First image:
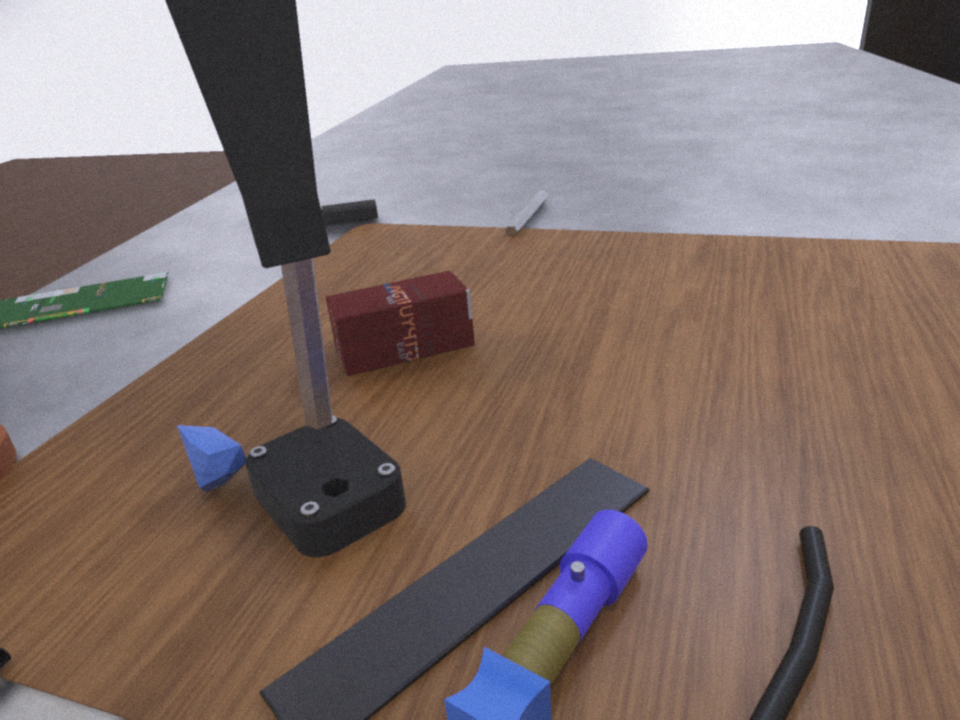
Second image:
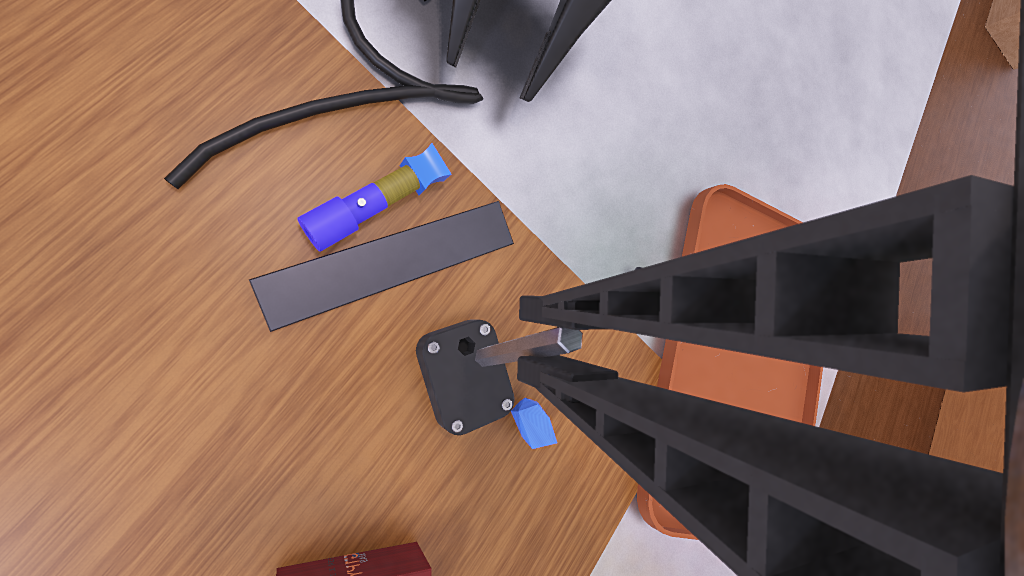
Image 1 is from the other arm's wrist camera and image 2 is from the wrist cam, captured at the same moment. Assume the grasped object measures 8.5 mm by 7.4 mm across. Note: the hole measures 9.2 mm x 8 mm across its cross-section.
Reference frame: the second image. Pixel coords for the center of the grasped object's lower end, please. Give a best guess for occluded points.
x=483, y=357
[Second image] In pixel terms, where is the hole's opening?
x=466, y=346
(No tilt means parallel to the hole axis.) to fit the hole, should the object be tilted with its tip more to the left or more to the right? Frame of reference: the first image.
right
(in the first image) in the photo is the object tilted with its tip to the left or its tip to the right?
left
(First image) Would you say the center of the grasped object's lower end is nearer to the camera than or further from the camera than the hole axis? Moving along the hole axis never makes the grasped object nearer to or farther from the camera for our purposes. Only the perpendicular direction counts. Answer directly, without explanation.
Further
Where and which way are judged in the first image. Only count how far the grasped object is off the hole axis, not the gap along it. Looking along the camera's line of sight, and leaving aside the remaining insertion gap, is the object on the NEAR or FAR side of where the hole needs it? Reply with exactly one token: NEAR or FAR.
FAR
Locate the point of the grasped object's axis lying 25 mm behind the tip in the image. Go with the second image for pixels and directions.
x=503, y=352
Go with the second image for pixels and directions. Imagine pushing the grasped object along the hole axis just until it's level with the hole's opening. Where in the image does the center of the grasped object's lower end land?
x=466, y=353
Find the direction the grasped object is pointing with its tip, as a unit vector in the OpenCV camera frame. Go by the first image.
[-0.03, 0.82, 0.58]
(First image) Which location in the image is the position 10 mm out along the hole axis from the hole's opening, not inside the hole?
x=329, y=460
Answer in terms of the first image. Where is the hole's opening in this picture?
x=335, y=487
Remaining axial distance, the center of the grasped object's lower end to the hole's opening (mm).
22.1 mm
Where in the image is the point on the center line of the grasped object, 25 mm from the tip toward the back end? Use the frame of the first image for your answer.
x=309, y=350
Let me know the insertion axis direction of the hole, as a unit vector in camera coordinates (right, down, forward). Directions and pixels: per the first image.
[0.07, 0.87, 0.48]
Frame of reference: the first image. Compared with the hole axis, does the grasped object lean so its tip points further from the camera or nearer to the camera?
Further
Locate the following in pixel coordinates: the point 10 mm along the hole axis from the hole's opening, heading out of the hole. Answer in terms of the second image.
x=473, y=347
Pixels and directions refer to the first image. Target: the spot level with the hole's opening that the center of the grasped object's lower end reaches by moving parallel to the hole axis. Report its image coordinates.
x=332, y=481
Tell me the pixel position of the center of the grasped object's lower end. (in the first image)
x=319, y=421
